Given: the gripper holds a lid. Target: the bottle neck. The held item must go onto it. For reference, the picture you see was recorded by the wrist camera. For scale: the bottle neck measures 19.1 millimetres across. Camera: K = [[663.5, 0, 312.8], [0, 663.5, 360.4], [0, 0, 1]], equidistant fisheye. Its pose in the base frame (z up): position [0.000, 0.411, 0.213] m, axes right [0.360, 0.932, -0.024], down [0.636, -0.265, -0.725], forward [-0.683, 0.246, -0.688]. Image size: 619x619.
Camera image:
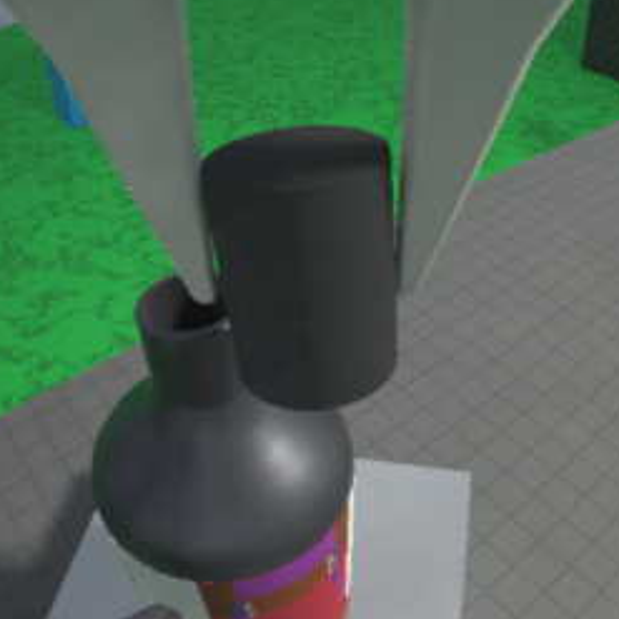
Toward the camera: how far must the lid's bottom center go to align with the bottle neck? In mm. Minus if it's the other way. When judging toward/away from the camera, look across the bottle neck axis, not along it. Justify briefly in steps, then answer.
Bottom at [317, 359], bottle neck at [189, 301]
Gap along the axis ≈ 3.3 mm
Pushed straight on, it lands at [317, 376]
Its miss has a component of 89.1 px toward the camera
Scale that way ≈ 4.23 px/mm
Offset = 89.1 / 4.23 = 21.1 mm
Answer: -21.1
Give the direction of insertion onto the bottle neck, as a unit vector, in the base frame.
[0.00, 0.00, -1.00]
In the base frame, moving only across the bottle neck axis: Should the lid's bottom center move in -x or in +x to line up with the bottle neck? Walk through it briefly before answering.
Move right ≈ -18.3 mm, along [0.22, 0.98, 0.00]
Move away from the camera ≈ 21.0 mm, along [-0.98, 0.22, 0.00]
x: -18.3 × 0.22 + 21.0 × -0.98 = -24.6 mm
Answer: -x
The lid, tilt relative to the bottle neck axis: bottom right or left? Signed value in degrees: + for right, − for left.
3
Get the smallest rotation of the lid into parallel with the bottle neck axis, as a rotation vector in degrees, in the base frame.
[-1, 7, 0]
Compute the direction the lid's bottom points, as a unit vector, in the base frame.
[0.13, 0.02, -0.99]
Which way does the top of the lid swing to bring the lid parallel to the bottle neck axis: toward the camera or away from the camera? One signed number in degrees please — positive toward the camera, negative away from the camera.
7
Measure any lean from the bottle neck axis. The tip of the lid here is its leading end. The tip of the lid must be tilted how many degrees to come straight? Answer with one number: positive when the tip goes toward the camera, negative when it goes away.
-7°
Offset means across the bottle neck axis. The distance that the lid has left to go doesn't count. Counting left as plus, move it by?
18.3 mm
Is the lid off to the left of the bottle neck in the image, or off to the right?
It's off to the right.
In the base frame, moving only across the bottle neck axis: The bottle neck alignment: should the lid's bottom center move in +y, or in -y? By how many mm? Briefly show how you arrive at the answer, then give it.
Move right ≈ -18.3 mm, along [0.22, 0.98, 0.00]
Move away from the camera ≈ 21.0 mm, along [-0.98, 0.22, 0.00]
y: -18.3 × 0.98 + 21.0 × 0.22 = -13.3 mm
Answer: -y, 13.3 mm
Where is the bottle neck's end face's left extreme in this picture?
[134, 308]
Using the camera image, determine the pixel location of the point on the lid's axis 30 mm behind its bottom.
[294, 155]
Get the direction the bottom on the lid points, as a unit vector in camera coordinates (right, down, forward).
[0.09, 0.79, 0.60]
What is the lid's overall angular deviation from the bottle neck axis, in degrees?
7°
